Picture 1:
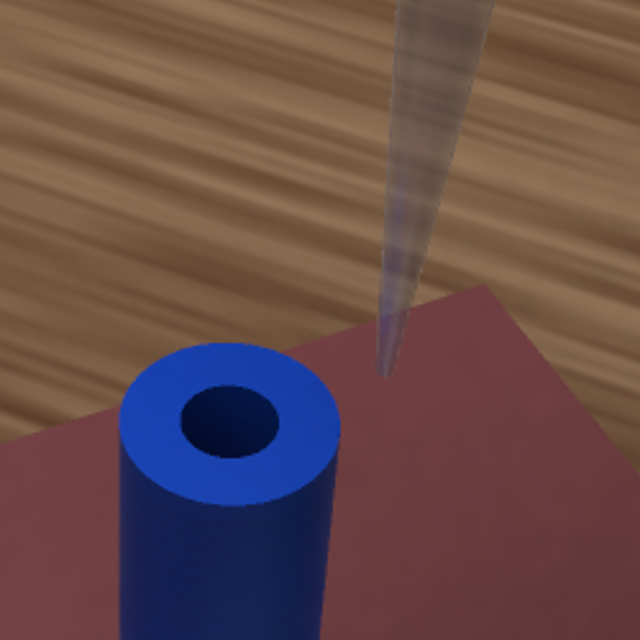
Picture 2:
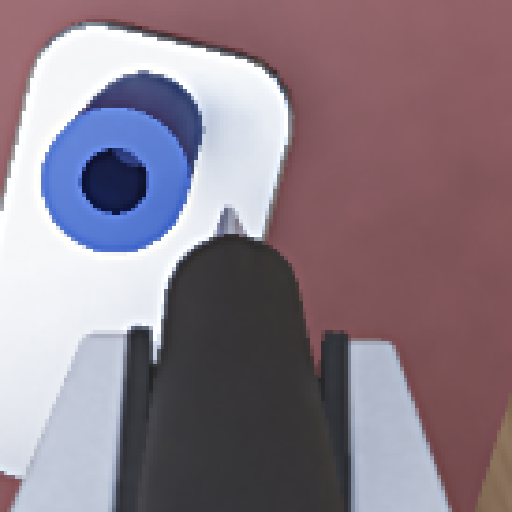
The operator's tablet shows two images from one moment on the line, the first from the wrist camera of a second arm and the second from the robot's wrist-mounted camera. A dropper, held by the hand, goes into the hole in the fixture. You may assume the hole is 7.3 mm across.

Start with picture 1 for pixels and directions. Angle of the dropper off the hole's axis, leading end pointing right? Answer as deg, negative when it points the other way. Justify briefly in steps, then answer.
Leading end at [384, 370]
30 mm back along its center line: [436, 57]
If it were straight, that would be at [421, 55]
The difference has a component of 14.8 px right
At about 15.28 px/mm, that's 14.8 / 15.28 = 1.0 mm
Its back end leans asin(1.0 / 30) = 2° that way, so its leading end points left
Answer: -2

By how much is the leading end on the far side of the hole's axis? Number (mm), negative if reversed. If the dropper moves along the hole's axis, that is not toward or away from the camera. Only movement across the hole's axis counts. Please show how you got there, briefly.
Leading end at [384, 370], hole at [229, 421]
Gap along the axis ≈ 0.2 mm
Pushed straight in, it lands at [384, 372]
Its miss has a component of 62.2 px to the far side
Scale that way ≈ 9.75 px/mm
Offset = 62.2 / 9.75 = 6.4 mm
Answer: +6.4
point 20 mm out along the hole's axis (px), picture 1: [239, 220]
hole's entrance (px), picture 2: [114, 181]
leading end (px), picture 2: [228, 211]
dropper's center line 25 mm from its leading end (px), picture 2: [230, 260]
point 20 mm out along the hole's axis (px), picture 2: [98, 210]
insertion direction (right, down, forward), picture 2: [0.01, -0.32, 0.95]
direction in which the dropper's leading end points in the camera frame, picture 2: [-0.01, -0.35, 0.94]
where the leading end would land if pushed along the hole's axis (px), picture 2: [228, 211]
